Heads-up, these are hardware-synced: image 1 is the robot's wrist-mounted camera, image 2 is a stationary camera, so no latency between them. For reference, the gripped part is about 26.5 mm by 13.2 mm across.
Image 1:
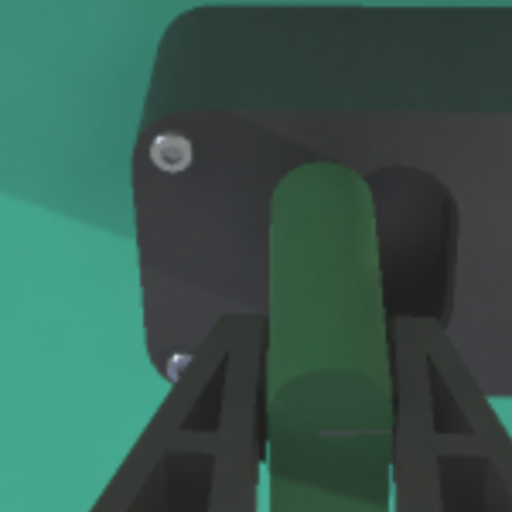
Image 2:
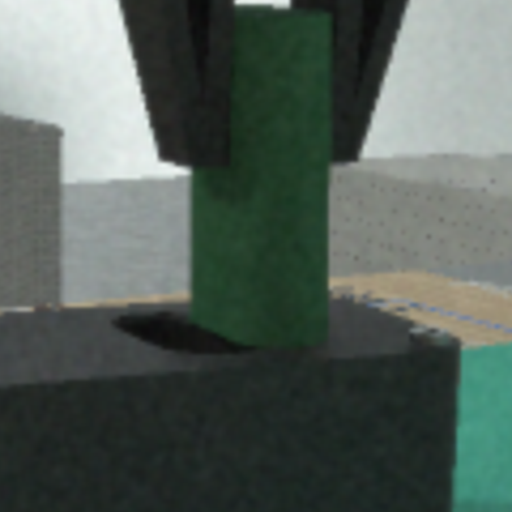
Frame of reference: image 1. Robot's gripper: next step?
Shift the gripped part 9.4 mm right and 2.7 mm away from the camera. Then push it straight in.
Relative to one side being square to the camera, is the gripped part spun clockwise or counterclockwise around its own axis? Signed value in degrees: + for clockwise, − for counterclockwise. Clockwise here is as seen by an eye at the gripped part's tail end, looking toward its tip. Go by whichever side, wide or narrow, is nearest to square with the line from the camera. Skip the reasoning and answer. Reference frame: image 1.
2
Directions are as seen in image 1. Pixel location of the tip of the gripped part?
(321, 250)
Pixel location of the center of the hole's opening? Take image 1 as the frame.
(393, 265)
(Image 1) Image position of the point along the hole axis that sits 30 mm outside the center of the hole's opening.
(401, 407)
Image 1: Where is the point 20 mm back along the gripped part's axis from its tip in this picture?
(325, 340)
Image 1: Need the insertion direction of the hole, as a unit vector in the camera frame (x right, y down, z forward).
[0.00, -0.58, 0.81]
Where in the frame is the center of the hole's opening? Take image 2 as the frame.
(188, 332)
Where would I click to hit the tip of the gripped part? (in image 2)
(258, 328)
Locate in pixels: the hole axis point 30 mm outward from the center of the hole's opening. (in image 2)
(192, 111)
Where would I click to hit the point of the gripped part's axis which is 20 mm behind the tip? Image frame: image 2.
(258, 183)
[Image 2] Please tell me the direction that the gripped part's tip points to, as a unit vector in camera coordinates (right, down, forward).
[0.02, 0.96, 0.28]
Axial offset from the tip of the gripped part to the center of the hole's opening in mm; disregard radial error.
0.4 mm
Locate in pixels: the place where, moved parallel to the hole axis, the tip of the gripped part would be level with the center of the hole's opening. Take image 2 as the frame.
(258, 330)
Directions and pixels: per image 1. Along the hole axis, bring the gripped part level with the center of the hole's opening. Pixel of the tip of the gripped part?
(321, 249)
